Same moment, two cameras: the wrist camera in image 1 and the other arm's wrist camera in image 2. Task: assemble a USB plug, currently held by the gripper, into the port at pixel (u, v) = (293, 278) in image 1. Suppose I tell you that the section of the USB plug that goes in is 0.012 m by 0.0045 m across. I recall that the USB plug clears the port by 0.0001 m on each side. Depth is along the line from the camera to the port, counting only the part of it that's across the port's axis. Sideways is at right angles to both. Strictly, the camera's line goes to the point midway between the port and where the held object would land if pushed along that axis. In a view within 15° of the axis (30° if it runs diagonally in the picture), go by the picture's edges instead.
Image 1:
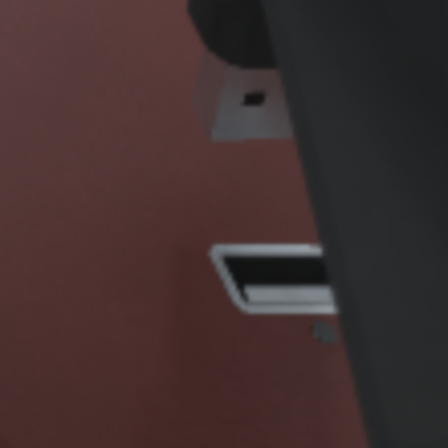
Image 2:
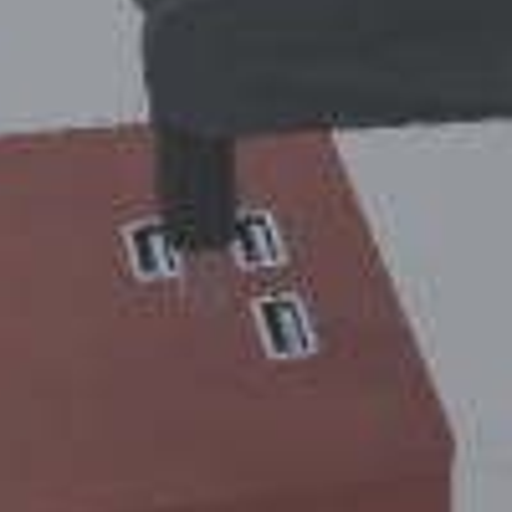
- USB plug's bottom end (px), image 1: [260, 120]
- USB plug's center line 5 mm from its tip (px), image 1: [270, 83]
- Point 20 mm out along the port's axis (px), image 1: [371, 129]
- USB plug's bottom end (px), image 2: [199, 285]
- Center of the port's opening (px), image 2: [284, 326]
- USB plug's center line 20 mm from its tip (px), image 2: [193, 159]
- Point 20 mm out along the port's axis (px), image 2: [280, 193]
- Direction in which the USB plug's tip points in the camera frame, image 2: [-0.09, 0.67, 0.74]
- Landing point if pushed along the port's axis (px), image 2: [202, 336]
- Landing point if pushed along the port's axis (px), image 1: [234, 174]
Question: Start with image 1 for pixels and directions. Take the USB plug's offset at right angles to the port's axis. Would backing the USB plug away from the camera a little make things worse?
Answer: Yes
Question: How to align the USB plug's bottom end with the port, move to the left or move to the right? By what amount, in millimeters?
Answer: Right, 8 mm
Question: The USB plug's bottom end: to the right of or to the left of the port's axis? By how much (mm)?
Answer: Left, 8 mm
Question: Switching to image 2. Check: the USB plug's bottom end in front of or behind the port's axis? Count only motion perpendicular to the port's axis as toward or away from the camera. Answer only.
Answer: In front
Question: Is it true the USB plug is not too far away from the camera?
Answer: Yes
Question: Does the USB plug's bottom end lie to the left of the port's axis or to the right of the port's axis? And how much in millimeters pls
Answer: Left, 11 mm
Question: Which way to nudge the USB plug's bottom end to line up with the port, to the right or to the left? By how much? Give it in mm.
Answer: Right, 11 mm
